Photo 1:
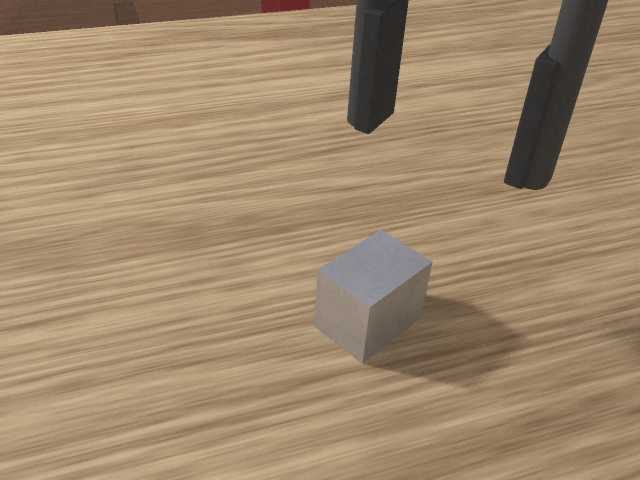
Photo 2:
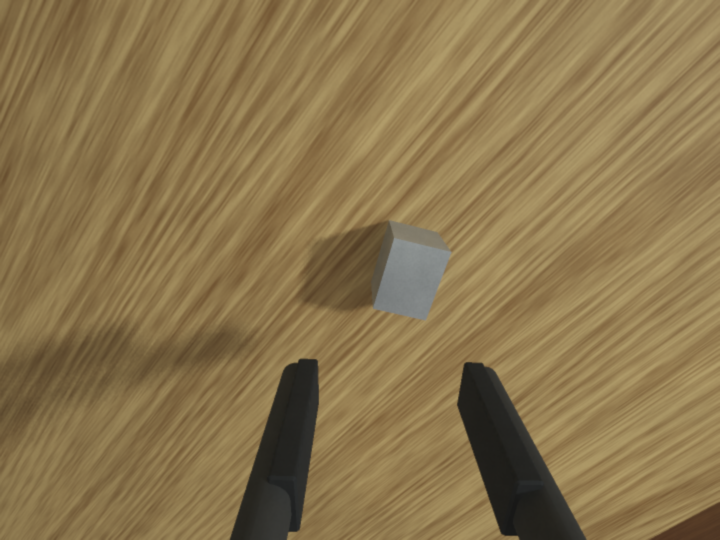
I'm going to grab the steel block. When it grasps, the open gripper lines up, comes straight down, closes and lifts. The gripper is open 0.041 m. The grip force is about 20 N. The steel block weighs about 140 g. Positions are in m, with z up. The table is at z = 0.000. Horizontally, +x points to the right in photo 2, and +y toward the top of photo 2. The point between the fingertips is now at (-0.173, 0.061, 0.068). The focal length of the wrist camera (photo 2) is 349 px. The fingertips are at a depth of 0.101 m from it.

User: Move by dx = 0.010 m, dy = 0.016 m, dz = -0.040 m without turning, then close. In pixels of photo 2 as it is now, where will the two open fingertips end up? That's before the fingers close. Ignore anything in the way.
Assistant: (354, 275) and (462, 277)

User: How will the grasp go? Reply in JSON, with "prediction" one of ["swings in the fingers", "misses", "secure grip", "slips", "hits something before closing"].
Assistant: {"prediction": "misses"}

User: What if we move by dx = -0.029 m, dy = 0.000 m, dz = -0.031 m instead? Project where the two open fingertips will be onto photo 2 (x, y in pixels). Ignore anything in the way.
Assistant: (248, 324) and (359, 327)

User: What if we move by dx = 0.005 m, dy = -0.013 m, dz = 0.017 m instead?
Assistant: (331, 467) and (488, 470)

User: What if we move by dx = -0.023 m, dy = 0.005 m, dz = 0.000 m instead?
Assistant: (236, 366) and (380, 369)

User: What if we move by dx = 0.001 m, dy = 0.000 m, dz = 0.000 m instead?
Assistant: (322, 381) and (463, 384)

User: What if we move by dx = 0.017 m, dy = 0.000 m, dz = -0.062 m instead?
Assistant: (370, 288) and (461, 290)

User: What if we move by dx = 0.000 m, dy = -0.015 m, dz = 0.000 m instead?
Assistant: (321, 419) and (454, 422)

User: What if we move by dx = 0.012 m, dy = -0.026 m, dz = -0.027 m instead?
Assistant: (359, 386) and (463, 388)

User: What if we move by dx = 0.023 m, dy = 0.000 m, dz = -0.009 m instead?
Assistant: (396, 362) and (526, 364)
